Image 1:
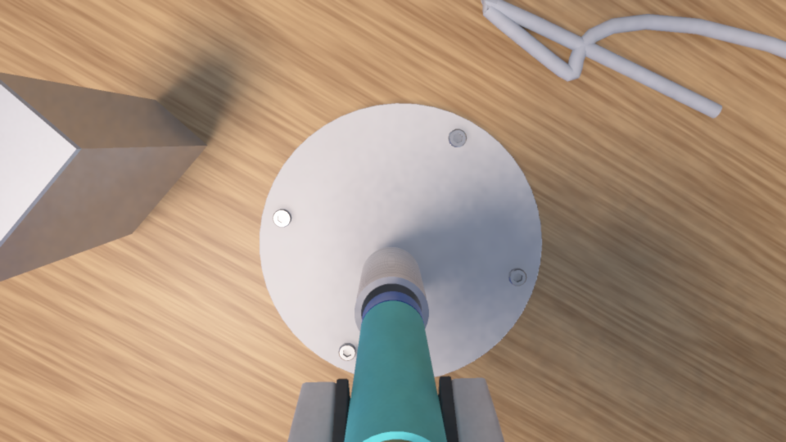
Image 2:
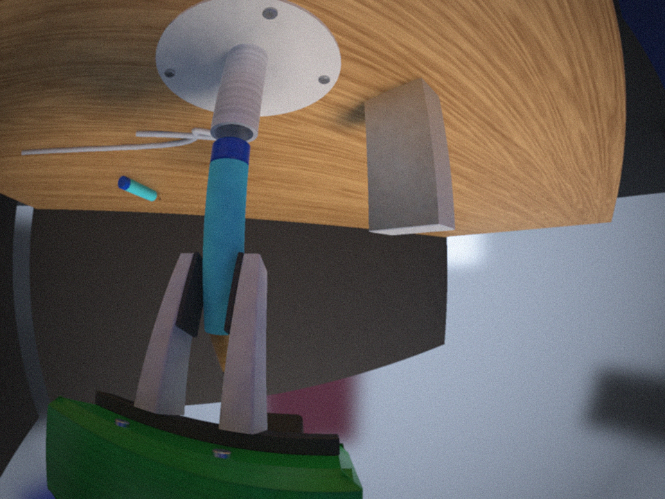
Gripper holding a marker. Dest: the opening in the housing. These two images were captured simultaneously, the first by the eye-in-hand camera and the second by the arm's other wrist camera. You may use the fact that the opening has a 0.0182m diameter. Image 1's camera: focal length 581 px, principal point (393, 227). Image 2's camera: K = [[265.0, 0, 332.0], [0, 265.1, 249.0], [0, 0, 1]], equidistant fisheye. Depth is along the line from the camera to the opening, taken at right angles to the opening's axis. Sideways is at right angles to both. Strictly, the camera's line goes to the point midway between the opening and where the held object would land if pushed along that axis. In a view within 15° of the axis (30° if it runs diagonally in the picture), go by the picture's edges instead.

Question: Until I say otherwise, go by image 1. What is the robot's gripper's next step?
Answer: It's lined up and straight, so slide it straight in.

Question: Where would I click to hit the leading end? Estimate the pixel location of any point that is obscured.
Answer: (392, 319)

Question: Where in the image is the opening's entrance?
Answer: (391, 313)

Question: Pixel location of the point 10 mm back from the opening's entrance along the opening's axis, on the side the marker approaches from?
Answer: (391, 323)

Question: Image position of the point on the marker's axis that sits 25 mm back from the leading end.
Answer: (393, 351)

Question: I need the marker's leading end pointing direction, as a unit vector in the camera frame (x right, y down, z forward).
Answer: [-0.01, -0.15, 0.99]

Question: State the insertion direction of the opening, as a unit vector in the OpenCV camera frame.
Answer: [-0.01, -0.15, 0.99]

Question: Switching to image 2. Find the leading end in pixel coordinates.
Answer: (231, 144)

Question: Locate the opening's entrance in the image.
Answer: (233, 133)

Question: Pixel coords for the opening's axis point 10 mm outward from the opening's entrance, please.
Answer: (231, 153)

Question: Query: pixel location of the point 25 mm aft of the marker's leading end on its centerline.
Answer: (226, 197)

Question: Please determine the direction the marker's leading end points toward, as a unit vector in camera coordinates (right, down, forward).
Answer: [0.00, -1.00, 0.06]

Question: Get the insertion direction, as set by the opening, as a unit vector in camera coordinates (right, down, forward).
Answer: [0.00, -1.00, 0.05]

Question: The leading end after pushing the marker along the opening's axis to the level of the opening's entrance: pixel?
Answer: (233, 133)

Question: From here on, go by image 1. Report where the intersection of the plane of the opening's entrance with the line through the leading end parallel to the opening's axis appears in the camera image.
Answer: (392, 314)
